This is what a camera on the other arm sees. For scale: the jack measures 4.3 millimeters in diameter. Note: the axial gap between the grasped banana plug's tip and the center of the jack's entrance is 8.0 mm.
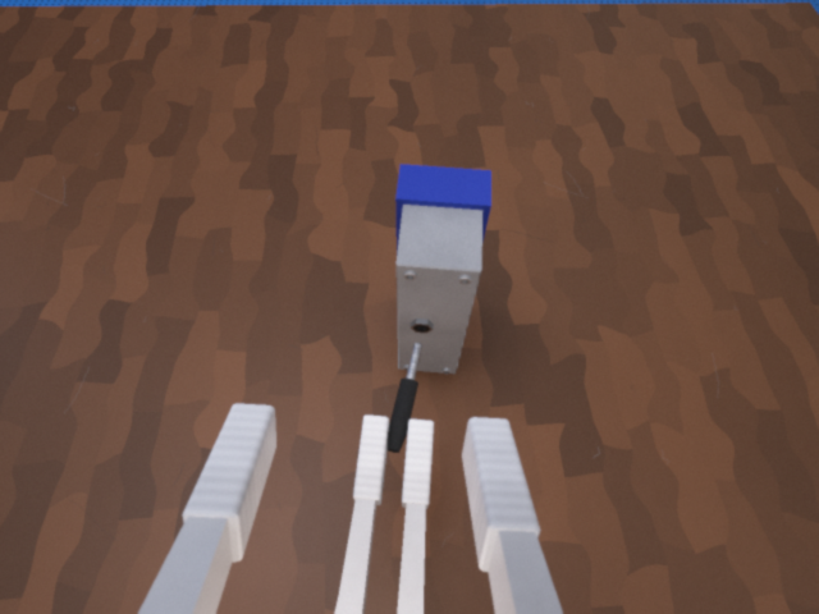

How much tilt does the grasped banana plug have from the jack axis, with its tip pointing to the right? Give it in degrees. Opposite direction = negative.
8

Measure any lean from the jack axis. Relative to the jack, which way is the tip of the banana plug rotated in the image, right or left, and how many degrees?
Right, 8 degrees

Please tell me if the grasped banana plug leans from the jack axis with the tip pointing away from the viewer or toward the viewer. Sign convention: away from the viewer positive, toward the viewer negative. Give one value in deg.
0

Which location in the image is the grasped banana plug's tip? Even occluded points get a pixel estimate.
(418, 344)

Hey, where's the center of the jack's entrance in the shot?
(421, 328)

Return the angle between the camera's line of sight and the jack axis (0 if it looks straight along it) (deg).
63°

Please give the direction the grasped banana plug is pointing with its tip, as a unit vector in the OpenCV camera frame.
[0.22, -0.84, 0.49]

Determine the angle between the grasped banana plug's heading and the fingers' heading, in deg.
8°

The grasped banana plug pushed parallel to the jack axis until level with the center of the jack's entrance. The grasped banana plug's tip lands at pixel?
(419, 327)
